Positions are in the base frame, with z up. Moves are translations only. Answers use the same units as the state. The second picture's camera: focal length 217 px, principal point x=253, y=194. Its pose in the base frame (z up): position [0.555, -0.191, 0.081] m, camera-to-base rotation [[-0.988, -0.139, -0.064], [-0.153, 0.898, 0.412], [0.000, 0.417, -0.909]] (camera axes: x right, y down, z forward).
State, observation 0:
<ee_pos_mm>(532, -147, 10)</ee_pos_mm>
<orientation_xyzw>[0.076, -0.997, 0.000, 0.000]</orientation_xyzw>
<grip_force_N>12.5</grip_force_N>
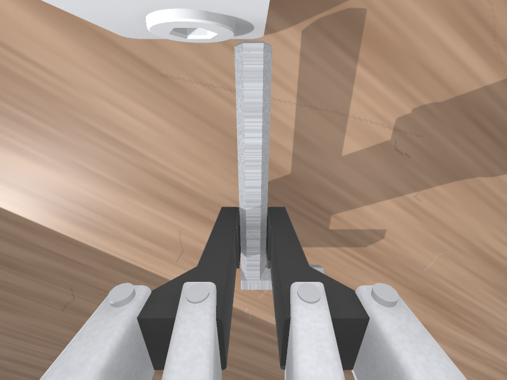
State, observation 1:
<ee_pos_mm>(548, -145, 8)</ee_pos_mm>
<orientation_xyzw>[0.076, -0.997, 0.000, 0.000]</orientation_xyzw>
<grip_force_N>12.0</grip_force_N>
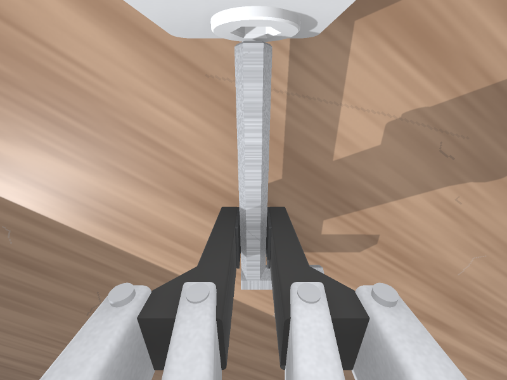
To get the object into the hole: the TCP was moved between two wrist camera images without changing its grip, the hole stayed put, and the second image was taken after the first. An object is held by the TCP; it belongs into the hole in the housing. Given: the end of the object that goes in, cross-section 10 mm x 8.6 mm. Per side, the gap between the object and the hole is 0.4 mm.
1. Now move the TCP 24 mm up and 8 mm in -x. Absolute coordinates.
(540, -145, 32)
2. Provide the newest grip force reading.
12.0 N
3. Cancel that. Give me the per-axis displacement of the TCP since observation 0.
(16, 2, -2)
